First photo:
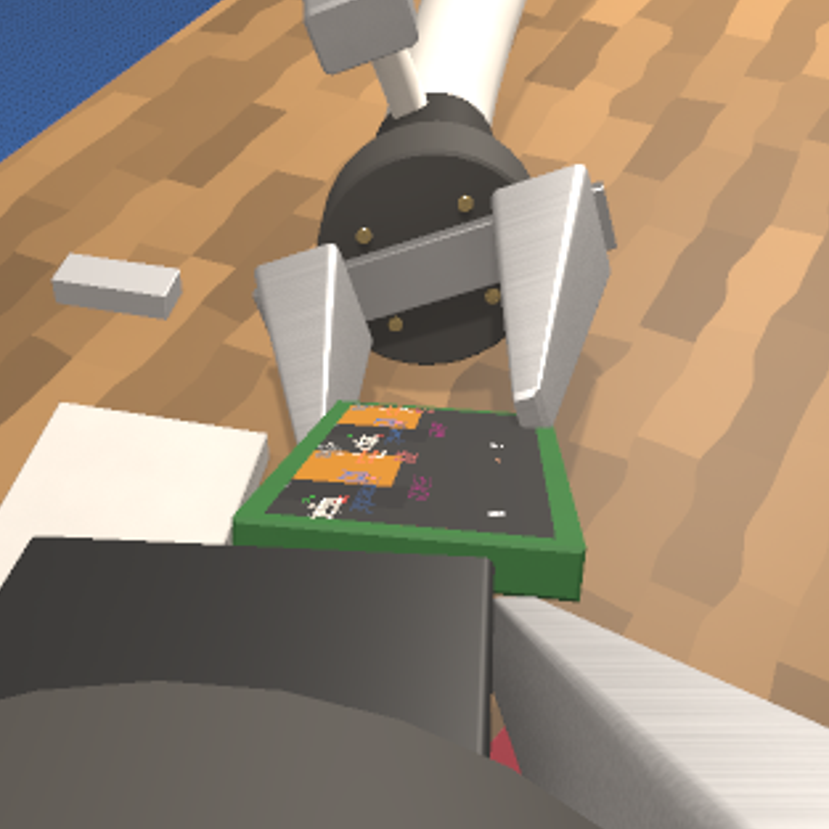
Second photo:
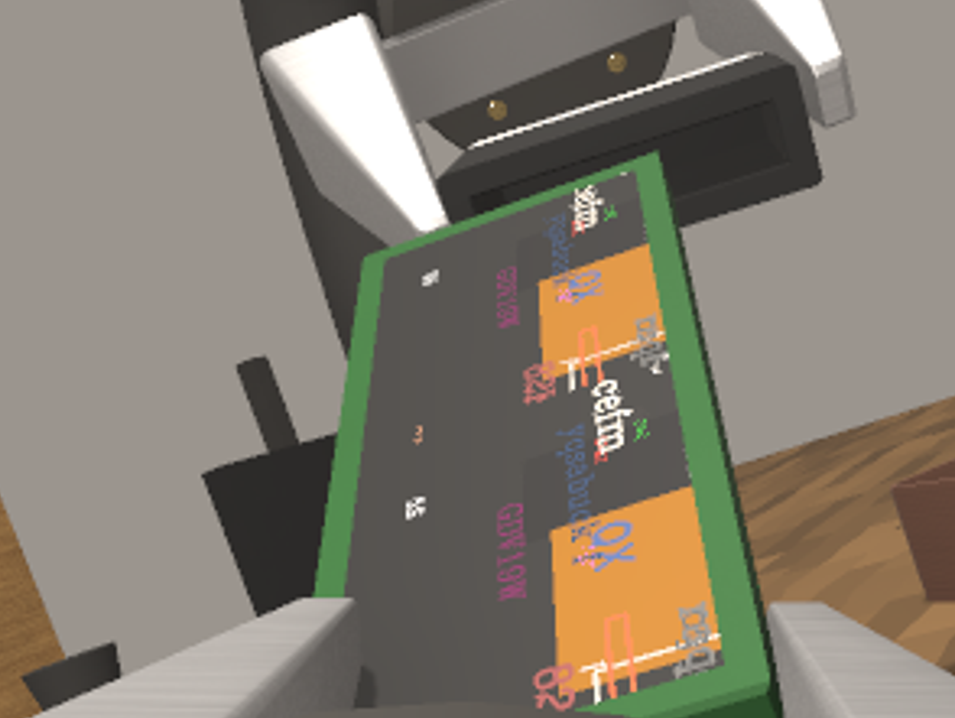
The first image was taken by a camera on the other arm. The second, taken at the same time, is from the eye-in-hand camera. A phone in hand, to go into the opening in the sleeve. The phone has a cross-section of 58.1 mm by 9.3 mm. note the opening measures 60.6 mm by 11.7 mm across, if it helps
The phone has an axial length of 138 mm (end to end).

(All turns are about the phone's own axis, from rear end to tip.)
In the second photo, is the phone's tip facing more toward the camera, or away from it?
Away

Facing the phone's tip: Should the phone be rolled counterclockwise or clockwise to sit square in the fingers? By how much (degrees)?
Counterclockwise, 20°

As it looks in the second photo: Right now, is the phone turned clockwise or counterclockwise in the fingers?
Counterclockwise

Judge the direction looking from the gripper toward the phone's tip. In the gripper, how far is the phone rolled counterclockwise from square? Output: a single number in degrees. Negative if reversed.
+20

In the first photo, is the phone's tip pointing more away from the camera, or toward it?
Toward
